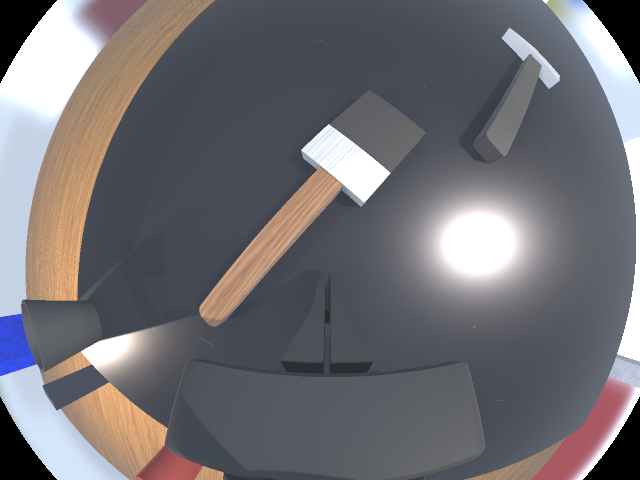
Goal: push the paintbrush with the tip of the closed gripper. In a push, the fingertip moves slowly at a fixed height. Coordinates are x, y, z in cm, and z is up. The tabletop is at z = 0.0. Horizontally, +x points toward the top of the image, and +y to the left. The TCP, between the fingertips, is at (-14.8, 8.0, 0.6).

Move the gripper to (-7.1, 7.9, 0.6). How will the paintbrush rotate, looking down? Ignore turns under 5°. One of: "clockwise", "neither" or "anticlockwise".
neither

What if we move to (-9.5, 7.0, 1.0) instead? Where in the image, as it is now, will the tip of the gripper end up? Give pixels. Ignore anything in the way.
(344, 188)

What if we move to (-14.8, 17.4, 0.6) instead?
(192, 273)

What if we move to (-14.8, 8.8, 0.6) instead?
(314, 277)
